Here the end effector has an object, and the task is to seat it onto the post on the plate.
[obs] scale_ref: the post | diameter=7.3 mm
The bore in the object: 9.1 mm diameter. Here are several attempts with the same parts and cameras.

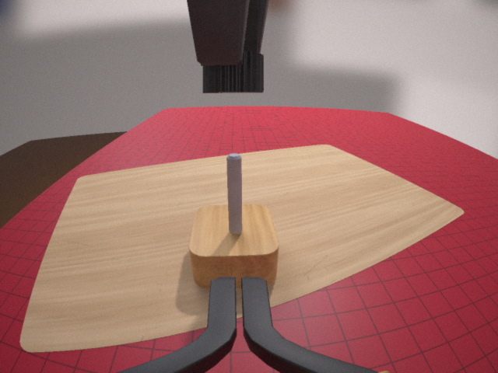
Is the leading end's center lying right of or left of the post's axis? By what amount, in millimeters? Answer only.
left, 0.2 mm
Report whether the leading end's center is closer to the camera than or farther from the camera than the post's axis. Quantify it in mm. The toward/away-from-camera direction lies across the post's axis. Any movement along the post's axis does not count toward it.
closer, 5.2 mm
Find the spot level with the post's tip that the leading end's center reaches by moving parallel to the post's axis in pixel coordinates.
(233, 158)

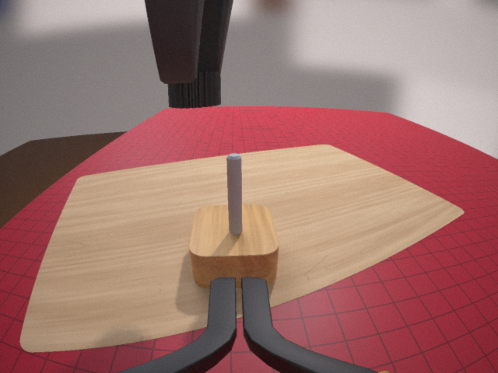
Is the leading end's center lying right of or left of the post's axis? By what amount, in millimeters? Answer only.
left, 18.4 mm
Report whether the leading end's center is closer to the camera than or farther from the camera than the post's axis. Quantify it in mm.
farther, 12.8 mm
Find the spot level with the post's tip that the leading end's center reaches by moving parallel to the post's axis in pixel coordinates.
(197, 148)

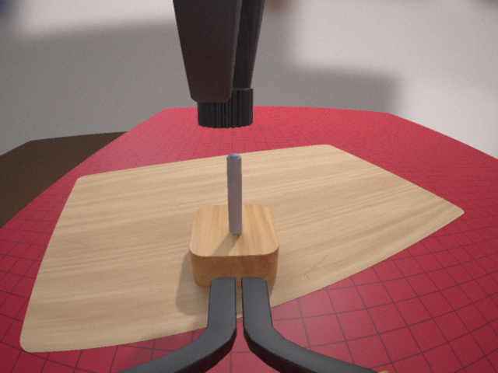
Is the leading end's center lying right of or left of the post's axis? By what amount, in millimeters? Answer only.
left, 3.9 mm
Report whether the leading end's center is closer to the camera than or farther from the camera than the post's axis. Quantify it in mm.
farther, 4.1 mm
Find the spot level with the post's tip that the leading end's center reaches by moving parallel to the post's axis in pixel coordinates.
(225, 152)

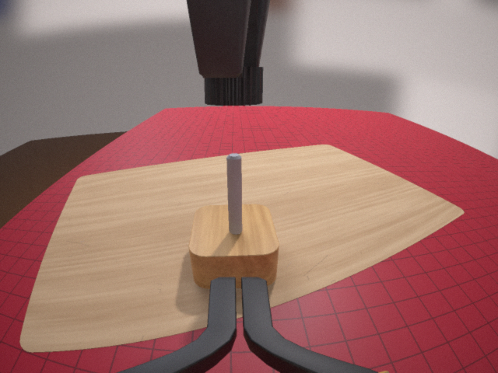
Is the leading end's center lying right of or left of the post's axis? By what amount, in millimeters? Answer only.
0.0 mm
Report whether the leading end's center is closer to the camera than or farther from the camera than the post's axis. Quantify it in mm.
0.0 mm
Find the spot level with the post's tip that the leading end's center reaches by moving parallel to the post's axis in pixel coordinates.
(234, 154)

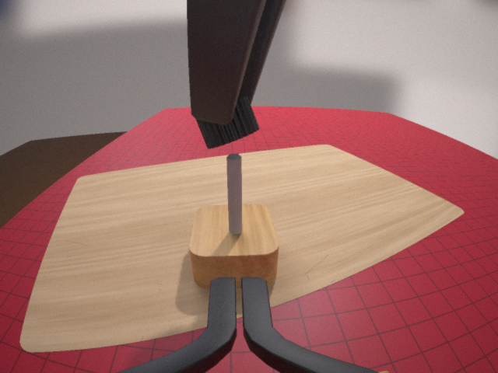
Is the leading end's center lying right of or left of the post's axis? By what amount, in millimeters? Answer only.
left, 0.3 mm
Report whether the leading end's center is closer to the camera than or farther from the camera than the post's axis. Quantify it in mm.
farther, 0.1 mm
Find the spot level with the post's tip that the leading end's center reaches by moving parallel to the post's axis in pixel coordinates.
(233, 154)

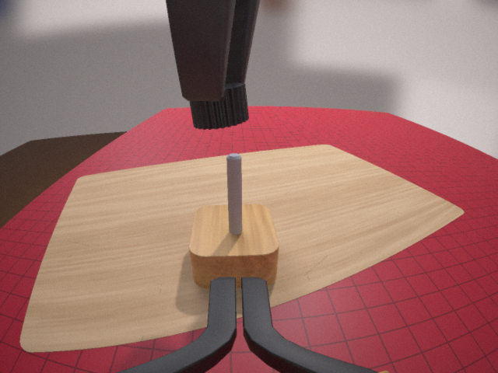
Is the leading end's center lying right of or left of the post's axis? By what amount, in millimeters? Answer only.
left, 5.8 mm
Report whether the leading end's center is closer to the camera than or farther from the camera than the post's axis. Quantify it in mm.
farther, 2.0 mm
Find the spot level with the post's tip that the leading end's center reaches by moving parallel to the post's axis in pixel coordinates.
(221, 153)

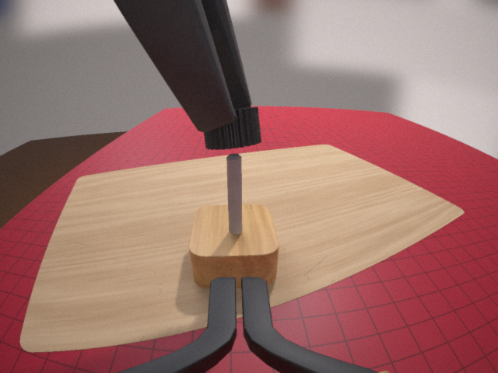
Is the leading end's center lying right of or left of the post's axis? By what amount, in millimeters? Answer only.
left, 0.2 mm
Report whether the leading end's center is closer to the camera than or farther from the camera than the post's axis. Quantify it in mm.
closer, 1.3 mm
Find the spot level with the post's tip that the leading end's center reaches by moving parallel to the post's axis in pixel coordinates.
(233, 155)

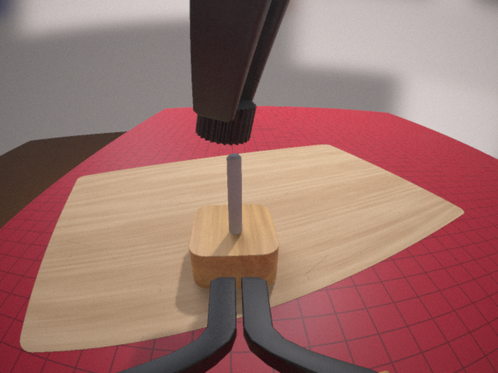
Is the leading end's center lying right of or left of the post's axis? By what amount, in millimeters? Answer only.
left, 5.2 mm
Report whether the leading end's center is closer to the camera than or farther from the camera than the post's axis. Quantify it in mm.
farther, 2.1 mm
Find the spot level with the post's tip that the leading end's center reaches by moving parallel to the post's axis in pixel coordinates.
(223, 153)
